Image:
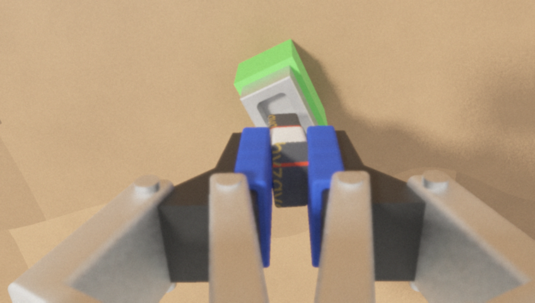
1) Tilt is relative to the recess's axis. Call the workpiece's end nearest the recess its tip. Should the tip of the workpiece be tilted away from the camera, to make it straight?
No
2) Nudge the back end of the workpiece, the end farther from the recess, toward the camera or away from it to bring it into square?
Away from it
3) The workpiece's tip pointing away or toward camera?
away
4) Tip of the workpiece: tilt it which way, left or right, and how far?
4° to the right
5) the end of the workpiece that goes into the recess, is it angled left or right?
left
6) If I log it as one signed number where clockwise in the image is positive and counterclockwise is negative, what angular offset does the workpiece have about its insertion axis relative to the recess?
24°
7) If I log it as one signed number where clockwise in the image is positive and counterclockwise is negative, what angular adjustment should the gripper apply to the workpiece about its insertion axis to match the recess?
-24°
